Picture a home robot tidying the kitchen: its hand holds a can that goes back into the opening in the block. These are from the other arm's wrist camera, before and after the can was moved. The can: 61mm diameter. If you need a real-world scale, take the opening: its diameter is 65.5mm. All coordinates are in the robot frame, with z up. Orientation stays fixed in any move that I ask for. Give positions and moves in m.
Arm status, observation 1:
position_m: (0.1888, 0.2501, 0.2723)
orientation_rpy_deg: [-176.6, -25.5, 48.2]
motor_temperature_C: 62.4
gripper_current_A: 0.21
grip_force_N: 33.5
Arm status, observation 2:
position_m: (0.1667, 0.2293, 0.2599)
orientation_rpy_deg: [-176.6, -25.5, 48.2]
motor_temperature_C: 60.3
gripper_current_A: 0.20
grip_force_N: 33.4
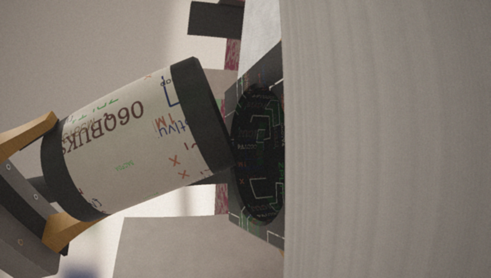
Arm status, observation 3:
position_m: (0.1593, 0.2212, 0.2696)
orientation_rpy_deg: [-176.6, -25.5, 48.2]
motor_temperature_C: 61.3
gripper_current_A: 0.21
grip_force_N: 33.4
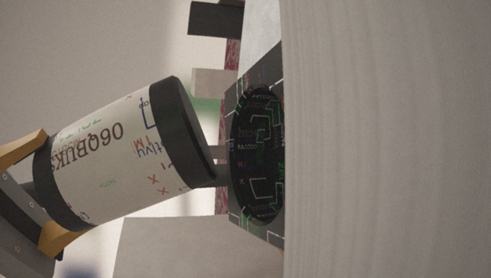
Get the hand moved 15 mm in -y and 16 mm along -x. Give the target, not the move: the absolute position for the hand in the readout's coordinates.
(0.1433, 0.2062, 0.2696)

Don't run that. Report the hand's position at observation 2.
(0.1667, 0.2293, 0.2599)
